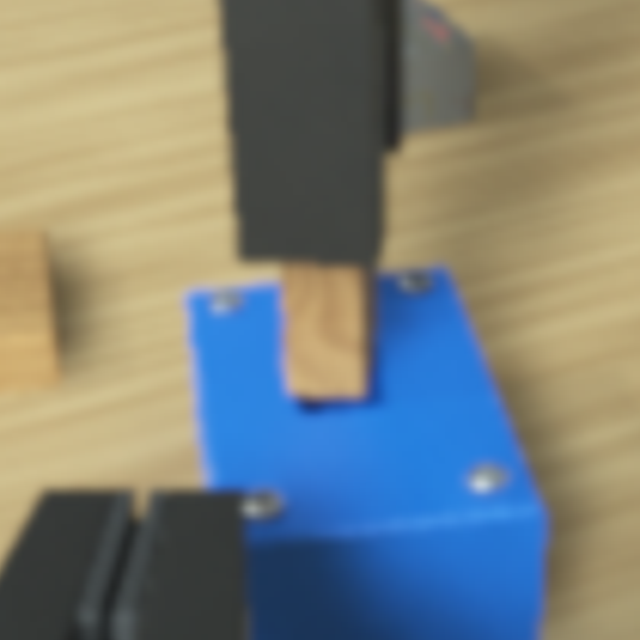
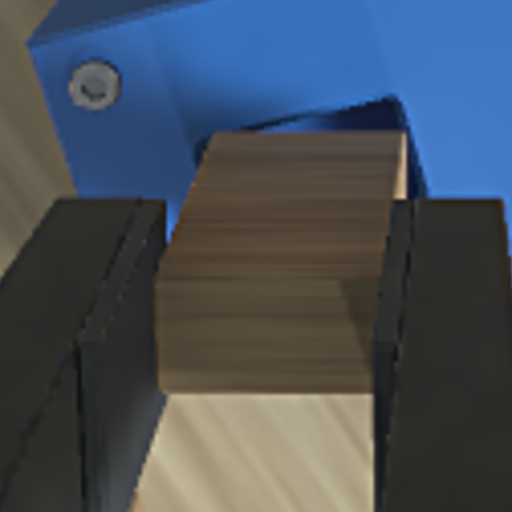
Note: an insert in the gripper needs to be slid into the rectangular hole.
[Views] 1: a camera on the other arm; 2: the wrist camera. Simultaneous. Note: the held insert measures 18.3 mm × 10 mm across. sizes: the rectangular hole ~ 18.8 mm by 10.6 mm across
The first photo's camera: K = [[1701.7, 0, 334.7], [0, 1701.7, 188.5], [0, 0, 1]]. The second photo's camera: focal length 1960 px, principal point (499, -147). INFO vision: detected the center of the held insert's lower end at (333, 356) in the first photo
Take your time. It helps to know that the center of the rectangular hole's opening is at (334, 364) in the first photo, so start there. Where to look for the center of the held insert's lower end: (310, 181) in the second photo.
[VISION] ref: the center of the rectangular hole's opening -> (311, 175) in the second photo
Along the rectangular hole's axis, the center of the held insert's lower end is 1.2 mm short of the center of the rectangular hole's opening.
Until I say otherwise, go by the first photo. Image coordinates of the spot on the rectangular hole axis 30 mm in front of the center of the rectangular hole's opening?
(328, 160)
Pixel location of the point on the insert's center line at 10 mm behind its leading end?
(331, 291)
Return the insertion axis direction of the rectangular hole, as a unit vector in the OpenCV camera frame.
[0.03, 0.88, 0.48]
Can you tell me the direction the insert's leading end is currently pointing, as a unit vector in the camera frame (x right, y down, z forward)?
[0.03, 0.88, 0.48]
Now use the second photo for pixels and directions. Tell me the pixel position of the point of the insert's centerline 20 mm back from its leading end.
(287, 267)
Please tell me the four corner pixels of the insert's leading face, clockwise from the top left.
(211, 130), (406, 130), (407, 231), (214, 231)
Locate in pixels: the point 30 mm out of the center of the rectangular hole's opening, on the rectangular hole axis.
(275, 311)
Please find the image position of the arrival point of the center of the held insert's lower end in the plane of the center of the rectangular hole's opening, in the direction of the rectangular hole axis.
(311, 176)
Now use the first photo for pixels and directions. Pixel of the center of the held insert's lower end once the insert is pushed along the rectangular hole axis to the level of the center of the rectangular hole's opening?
(333, 364)
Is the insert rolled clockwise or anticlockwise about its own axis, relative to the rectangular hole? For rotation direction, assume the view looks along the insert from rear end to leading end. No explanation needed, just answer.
Clockwise
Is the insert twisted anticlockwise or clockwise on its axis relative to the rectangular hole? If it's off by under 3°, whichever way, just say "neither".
Clockwise
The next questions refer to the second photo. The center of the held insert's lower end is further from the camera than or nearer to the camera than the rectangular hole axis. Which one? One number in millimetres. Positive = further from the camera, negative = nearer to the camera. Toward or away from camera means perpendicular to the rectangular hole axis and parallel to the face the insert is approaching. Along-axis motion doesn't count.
0
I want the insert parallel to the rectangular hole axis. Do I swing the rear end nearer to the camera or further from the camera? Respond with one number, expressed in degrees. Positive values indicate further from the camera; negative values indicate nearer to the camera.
0
